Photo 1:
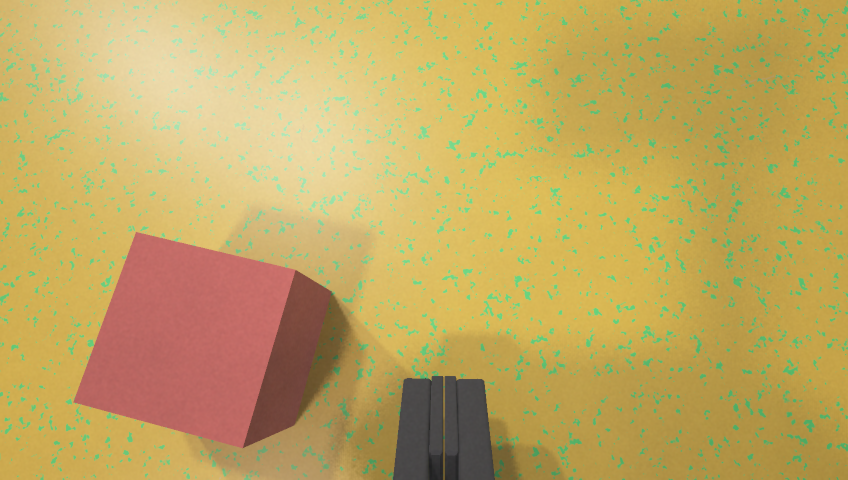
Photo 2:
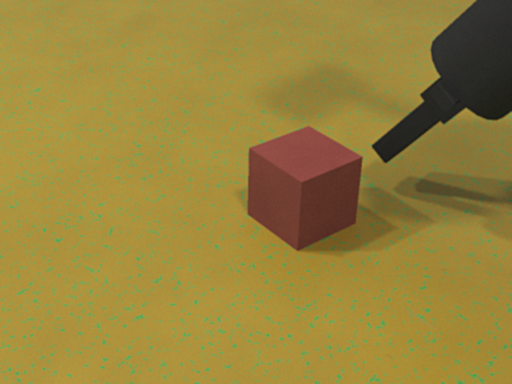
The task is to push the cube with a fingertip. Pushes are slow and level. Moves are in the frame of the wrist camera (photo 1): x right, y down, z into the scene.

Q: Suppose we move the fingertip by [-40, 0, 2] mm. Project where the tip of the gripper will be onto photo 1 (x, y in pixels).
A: [250, 391]

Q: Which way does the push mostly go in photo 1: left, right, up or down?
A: left

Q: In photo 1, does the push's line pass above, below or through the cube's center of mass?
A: Below it

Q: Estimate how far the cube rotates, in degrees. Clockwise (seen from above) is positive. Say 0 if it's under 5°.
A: 24

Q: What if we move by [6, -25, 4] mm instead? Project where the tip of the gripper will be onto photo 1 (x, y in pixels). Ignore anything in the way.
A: [471, 272]

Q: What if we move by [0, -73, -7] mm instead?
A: [445, 19]
